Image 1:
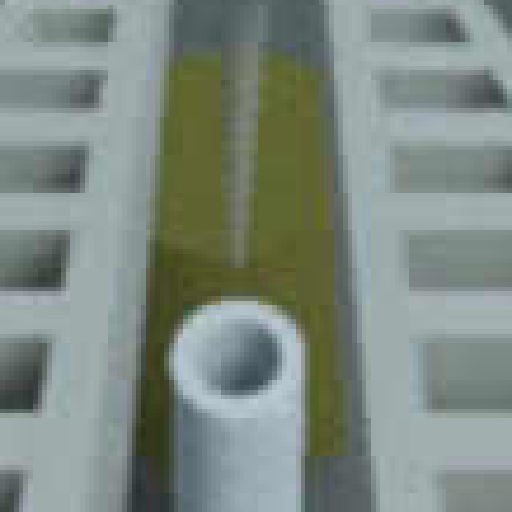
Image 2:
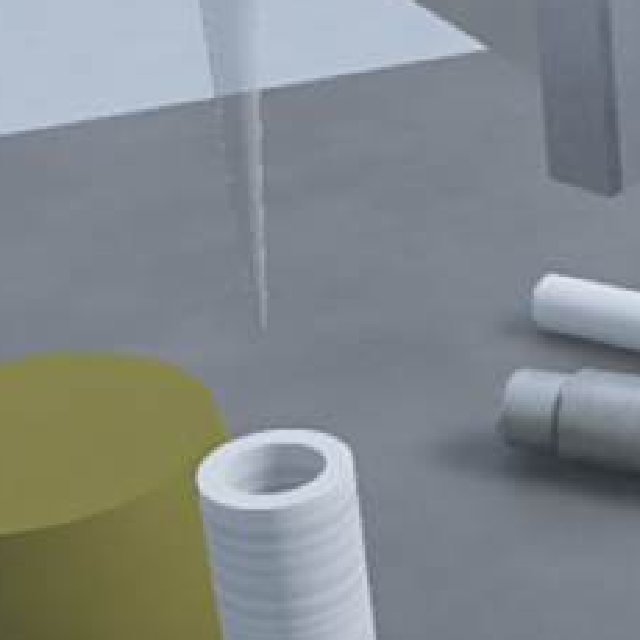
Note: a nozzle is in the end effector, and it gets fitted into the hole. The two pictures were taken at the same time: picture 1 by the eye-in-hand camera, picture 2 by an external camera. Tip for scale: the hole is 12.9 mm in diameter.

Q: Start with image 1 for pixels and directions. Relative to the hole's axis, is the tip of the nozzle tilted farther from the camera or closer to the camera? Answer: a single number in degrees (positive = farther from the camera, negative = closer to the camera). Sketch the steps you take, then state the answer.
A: If it were straight, the nozzle would be seen about 44° from end-on
It's seen about 41° from end-on
Its upper end leans 44 - 41 = 3° closer to the camera, so its tip points farther from the camera
Answer: 3
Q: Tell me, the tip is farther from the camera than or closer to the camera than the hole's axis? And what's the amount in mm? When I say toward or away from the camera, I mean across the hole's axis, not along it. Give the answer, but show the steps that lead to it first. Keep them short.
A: Image 1: tip at (235, 257), hole at (238, 356)
Image 2: tip at (259, 324), hole at (274, 468)
Let g be the gap along the axis, d the offset away from image 1's camera, and s the offset to the right in image 1
s ≈ -0.4 mm
In image 1 it looks 11.8 mm out along the axis: 0.65 g + 0.76 d = 11.8
In image 2 it looks 17.0 mm out along the axis: 0.88 g + 0.41 d + 0.26 s = 17.0
Solving: g = 20.3 mm, d = -1.8 mm
Answer: 1.8 mm closer
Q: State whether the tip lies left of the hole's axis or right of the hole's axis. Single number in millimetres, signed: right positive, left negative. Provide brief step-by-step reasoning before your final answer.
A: Tip at (235, 257), hole at (238, 356)
Gap along the axis ≈ 20.3 mm
Pushed straight in, it lands at (235, 366)
Its miss has a component of 2.8 px left
Scale that way ≈ 6.88 px/mm
Offset = 2.8 / 6.88 = 0.4 mm
Answer: -0.4
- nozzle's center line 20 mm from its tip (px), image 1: (238, 146)
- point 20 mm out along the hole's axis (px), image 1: (238, 249)
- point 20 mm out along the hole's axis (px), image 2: (253, 321)
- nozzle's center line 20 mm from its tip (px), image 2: (243, 166)
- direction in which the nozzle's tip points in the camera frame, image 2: [0.04, 0.87, 0.49]
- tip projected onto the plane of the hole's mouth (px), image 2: (280, 474)
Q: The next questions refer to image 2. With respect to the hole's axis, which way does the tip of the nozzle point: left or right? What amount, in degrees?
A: 2° left
